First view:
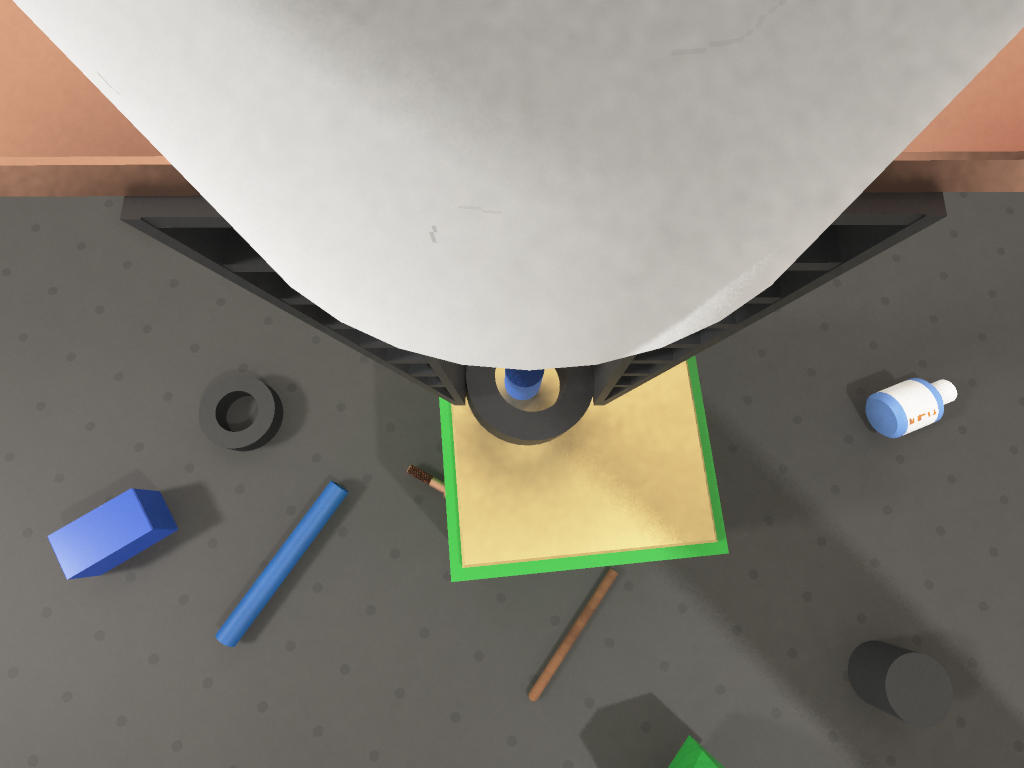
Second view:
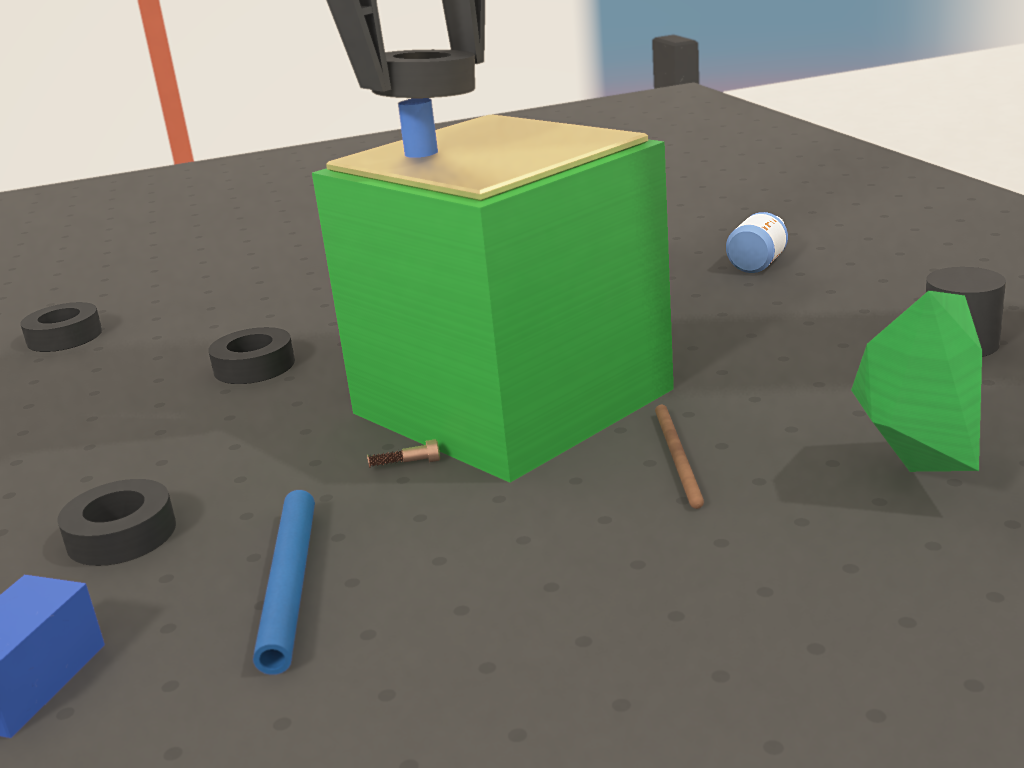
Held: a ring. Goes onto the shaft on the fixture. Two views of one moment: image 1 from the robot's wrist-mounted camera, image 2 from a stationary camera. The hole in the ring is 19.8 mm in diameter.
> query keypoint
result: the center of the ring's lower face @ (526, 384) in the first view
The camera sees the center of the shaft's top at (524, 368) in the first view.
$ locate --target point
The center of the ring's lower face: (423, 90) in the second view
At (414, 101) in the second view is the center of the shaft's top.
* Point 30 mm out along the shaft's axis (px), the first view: (529, 336)
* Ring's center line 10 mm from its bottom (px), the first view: (530, 376)
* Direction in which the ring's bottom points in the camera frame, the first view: [-0.12, 0.21, 0.97]
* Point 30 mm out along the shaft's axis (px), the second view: (403, 11)
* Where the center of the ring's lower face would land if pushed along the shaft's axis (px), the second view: (425, 103)
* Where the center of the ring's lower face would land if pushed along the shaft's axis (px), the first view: (525, 388)

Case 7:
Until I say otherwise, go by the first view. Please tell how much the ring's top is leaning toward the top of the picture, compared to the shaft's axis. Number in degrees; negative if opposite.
-1

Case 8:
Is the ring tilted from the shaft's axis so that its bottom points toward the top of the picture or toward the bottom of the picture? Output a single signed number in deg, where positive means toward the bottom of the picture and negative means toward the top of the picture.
-1

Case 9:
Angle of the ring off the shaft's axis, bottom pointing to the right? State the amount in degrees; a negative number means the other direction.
-5

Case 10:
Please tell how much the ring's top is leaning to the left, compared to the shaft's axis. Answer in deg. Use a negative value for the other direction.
-5

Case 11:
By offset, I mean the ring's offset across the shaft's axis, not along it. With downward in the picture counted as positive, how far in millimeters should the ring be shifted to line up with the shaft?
-6.2 mm

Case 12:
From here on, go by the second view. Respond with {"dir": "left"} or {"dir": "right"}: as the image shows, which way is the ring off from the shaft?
{"dir": "right"}

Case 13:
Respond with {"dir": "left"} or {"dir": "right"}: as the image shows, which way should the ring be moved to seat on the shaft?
{"dir": "left"}
